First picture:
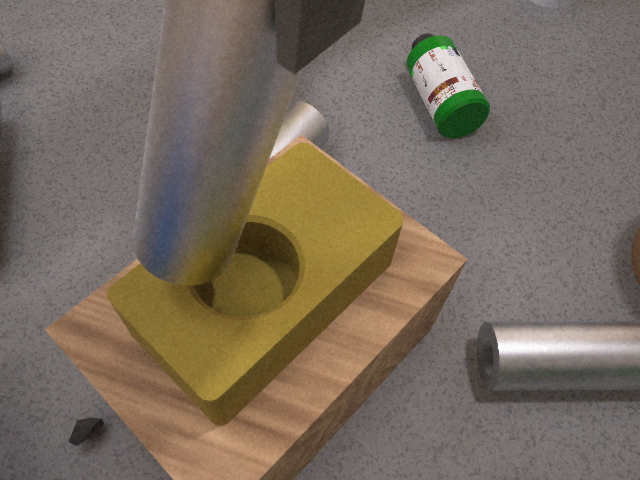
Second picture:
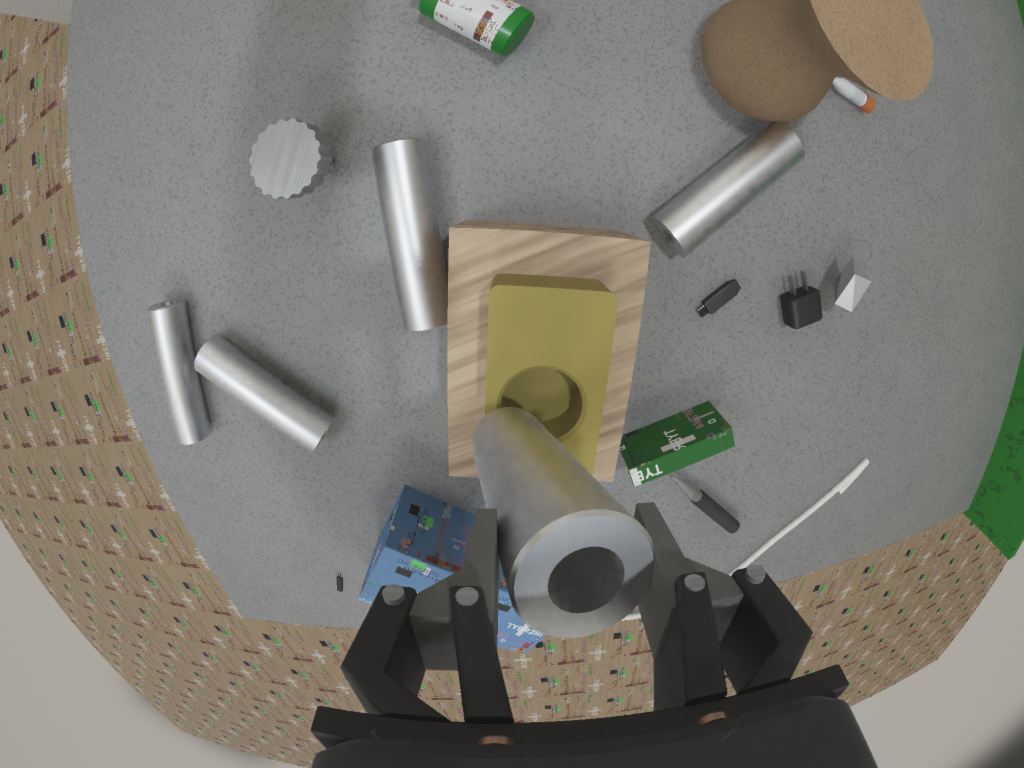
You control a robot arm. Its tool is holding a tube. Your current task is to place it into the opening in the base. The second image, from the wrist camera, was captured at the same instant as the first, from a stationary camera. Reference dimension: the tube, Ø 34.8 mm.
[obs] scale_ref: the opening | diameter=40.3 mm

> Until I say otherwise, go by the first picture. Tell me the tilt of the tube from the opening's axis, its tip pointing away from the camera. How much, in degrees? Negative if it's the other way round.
-1.5
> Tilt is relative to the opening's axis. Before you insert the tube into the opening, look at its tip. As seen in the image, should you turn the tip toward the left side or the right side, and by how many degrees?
The right side, 17.8 degrees
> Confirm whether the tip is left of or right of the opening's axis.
Left
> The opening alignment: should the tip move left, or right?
Right
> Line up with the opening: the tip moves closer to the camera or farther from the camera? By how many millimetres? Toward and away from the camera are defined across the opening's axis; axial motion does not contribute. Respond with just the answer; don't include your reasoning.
Closer, 6.9 mm
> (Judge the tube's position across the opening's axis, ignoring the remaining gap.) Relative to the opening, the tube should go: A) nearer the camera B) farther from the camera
A
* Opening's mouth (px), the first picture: (245, 264)
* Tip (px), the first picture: (184, 243)
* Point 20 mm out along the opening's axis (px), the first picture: (240, 235)
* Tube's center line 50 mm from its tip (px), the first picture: (210, 141)
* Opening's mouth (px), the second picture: (542, 408)
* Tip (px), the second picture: (508, 443)
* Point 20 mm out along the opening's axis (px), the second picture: (545, 428)
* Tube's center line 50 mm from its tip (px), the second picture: (528, 478)
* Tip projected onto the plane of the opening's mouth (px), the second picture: (508, 430)
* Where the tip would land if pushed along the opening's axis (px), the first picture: (190, 260)
